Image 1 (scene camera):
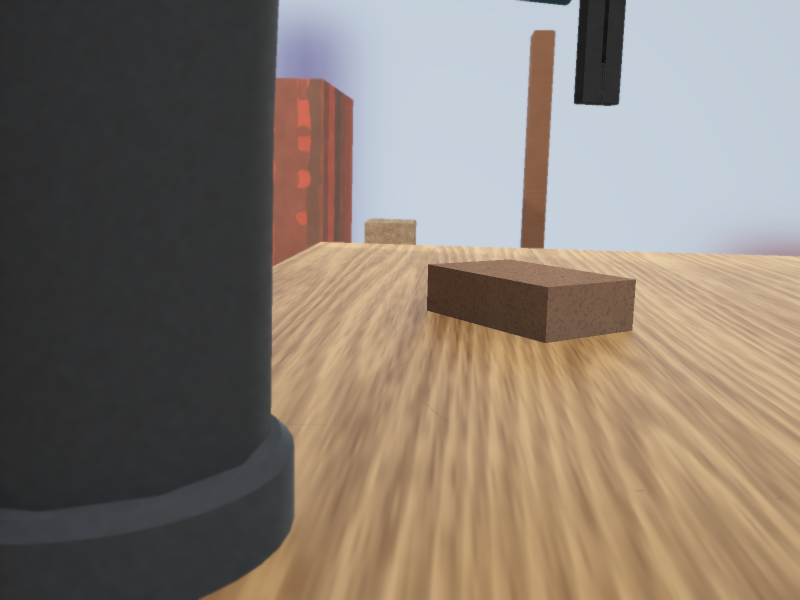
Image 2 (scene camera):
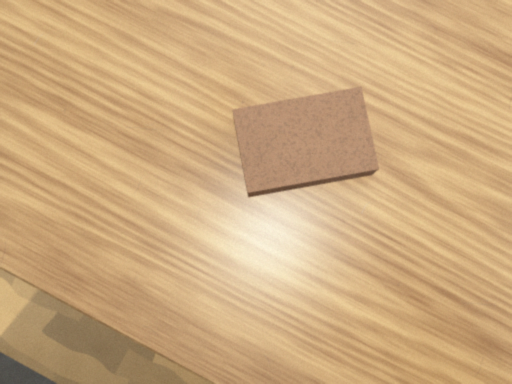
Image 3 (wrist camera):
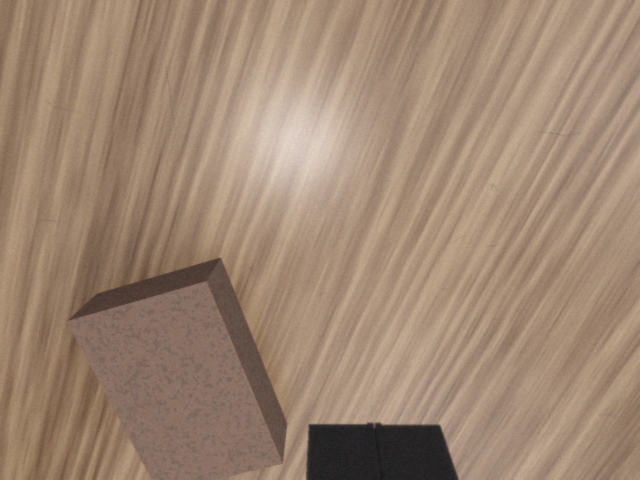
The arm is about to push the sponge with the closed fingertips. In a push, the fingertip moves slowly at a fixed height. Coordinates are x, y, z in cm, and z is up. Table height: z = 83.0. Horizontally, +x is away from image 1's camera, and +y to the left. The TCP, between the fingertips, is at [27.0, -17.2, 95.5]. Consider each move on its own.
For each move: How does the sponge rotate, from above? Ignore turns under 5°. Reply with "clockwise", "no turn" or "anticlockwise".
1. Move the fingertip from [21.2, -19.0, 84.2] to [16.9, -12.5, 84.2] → clockwise
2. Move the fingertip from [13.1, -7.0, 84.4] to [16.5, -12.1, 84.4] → anticlockwise
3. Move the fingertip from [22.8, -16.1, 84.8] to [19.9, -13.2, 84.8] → no turn
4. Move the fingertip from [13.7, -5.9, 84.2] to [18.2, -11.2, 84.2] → no turn
